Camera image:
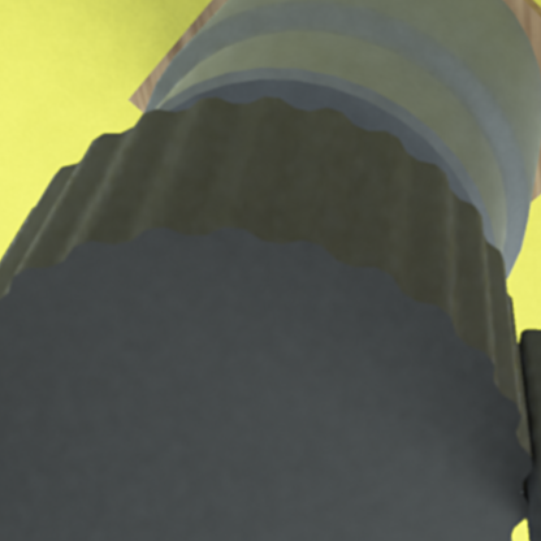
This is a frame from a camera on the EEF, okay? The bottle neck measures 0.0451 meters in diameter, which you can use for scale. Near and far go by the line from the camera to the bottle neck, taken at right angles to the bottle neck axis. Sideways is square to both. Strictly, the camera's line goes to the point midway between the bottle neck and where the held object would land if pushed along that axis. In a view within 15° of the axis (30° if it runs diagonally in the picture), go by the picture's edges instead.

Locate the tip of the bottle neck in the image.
(297, 259)
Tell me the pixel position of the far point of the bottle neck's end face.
(234, 387)
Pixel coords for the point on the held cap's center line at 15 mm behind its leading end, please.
(243, 422)
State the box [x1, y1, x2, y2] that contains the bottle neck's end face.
[115, 80, 486, 409]
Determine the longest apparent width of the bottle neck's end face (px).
385
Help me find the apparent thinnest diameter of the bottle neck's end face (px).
314
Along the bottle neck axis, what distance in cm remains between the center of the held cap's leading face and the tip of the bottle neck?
1.34 cm
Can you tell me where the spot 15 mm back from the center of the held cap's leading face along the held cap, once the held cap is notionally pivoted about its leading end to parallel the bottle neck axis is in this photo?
(218, 419)
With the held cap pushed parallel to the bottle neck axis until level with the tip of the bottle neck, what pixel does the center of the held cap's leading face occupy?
(297, 259)
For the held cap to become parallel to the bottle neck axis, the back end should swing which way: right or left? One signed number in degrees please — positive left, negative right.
8
